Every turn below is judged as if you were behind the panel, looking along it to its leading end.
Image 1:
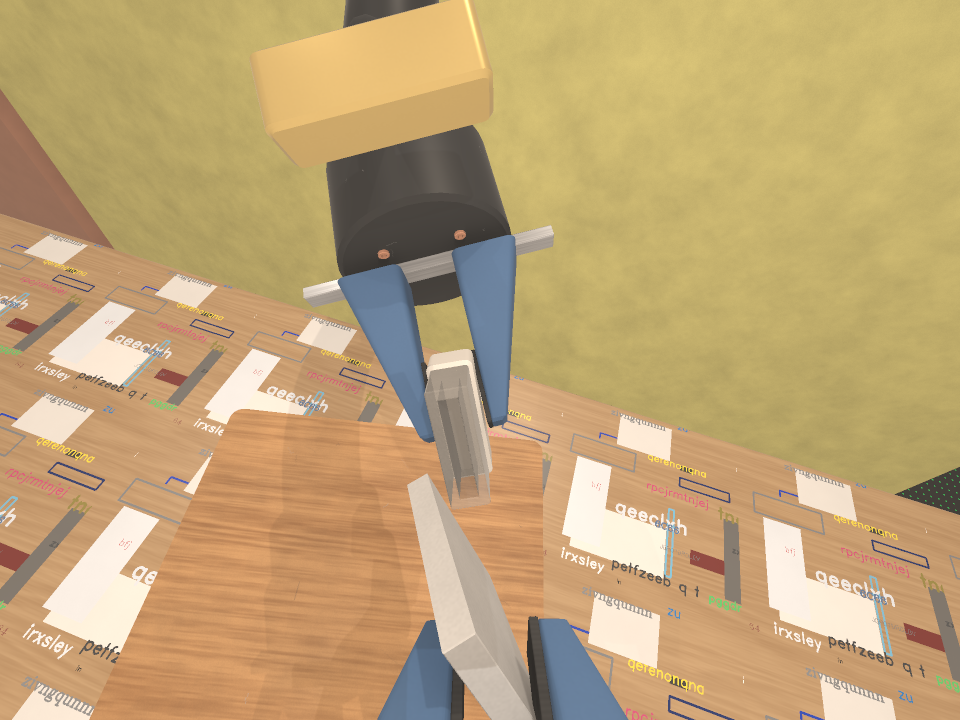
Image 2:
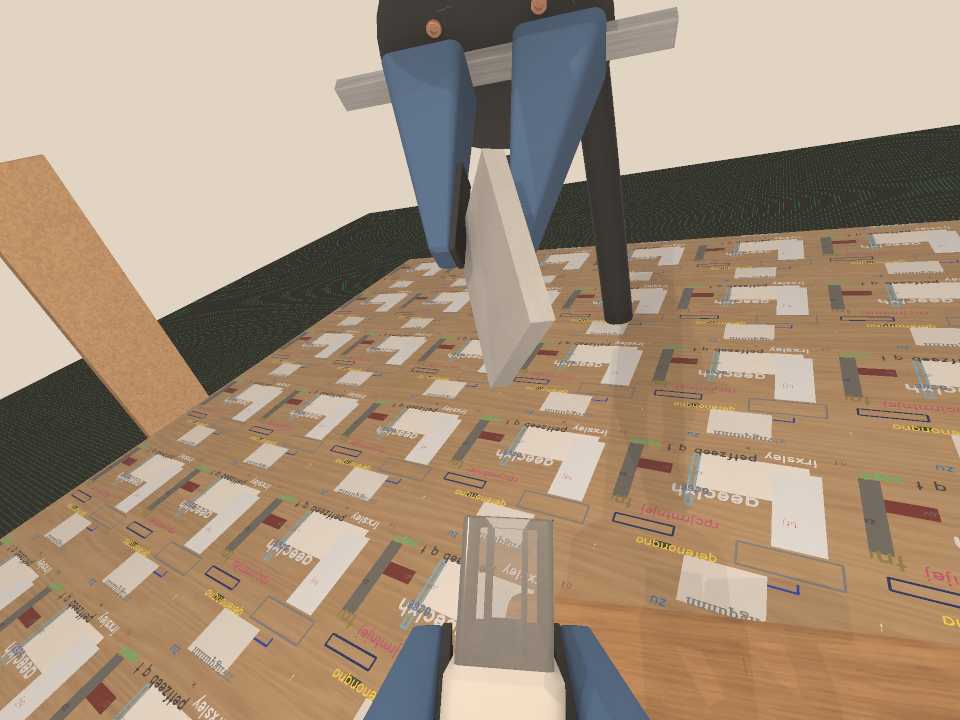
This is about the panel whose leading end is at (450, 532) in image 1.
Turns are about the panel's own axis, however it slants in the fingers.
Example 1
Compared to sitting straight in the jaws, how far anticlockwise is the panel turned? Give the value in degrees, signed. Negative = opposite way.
26

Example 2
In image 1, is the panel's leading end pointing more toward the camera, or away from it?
Away
